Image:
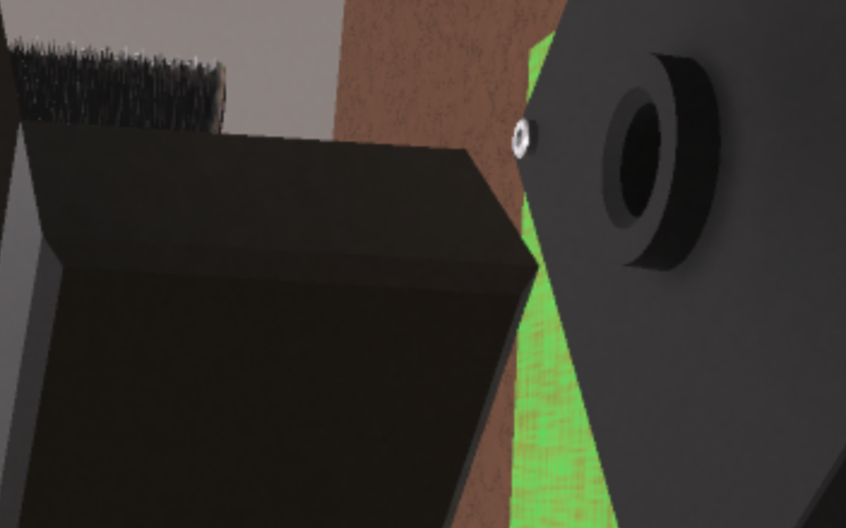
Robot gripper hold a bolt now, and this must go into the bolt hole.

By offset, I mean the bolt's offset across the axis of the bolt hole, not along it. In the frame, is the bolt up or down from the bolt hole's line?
It's down from the line in the frame.
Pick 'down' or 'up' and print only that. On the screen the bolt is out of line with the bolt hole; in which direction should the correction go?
up
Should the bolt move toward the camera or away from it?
away
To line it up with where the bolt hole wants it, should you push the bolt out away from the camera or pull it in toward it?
Push out
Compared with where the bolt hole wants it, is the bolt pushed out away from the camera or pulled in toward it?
Pulled in
